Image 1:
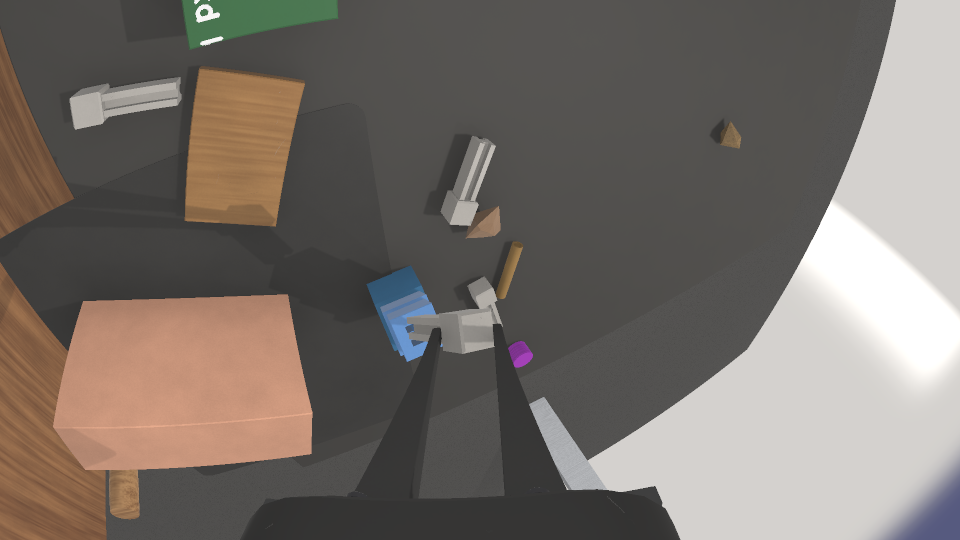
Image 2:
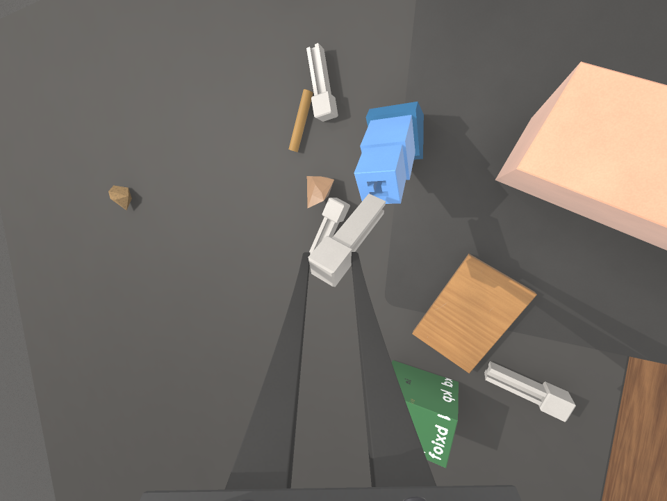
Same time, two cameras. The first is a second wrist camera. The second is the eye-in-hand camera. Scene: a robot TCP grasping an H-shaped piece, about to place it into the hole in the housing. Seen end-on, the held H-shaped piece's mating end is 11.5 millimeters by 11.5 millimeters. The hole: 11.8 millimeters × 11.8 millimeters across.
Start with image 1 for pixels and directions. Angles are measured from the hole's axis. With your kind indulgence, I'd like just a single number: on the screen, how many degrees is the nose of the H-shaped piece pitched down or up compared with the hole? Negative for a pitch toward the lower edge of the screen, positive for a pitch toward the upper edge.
-6°
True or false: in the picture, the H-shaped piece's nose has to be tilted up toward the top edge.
True
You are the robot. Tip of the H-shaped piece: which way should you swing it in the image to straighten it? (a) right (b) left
a
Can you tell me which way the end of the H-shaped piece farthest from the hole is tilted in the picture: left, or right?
Right
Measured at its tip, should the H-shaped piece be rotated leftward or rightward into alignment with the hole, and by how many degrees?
Rightward, 18°
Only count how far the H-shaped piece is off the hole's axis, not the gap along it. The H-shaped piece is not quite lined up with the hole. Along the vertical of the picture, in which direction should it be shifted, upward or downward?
Downward
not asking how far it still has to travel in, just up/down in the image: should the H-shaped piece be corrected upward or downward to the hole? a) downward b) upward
a
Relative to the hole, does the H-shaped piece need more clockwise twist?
No.
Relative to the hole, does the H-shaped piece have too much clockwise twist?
Yes.
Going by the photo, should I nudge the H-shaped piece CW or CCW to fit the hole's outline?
Nudge it 17° CCW.
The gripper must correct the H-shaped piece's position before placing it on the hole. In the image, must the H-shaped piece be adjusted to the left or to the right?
To the right
